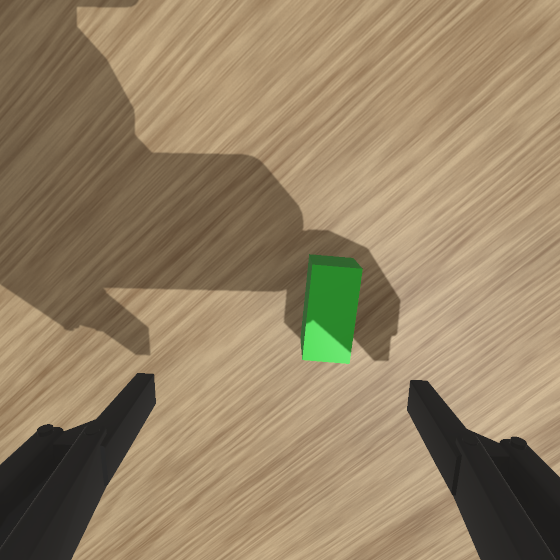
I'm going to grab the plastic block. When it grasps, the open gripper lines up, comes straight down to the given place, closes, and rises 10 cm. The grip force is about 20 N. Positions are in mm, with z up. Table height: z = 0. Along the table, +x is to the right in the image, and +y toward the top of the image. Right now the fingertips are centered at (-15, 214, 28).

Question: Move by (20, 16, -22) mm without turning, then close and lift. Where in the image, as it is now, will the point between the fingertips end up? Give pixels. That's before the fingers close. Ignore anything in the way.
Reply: (324, 337)

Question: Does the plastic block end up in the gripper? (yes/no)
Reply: yes

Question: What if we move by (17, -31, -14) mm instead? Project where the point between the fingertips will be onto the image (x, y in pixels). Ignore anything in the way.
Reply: (317, 435)

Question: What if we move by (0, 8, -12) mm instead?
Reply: (281, 363)
